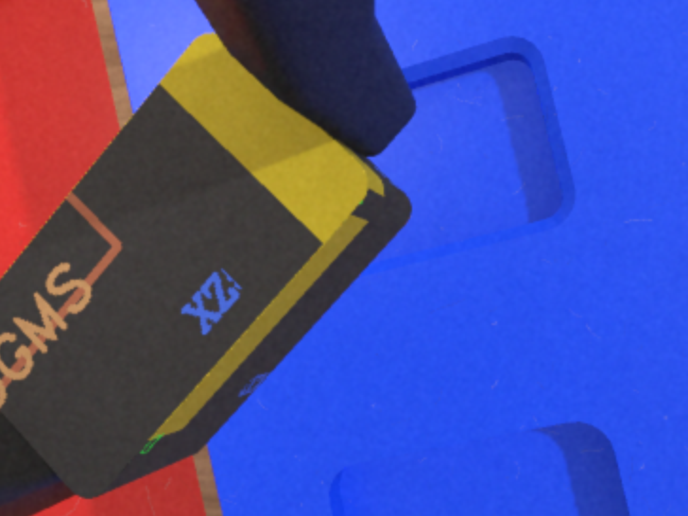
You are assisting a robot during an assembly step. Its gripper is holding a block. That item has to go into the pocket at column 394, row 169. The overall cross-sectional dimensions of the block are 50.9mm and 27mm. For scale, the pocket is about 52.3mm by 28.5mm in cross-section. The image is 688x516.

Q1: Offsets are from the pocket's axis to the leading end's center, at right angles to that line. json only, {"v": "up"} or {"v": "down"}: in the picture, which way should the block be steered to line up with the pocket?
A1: {"v": "up"}
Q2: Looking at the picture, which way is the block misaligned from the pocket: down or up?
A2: Down
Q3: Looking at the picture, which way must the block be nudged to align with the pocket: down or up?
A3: Up
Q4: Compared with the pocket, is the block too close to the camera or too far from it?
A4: Too far
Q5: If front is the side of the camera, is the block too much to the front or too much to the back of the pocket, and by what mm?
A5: Too much to the back, 12.6 mm.
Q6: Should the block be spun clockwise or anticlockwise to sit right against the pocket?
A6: clockwise
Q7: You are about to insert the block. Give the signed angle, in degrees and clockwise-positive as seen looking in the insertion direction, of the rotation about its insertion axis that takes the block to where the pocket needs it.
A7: +33°
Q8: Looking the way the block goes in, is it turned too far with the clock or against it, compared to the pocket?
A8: Against it
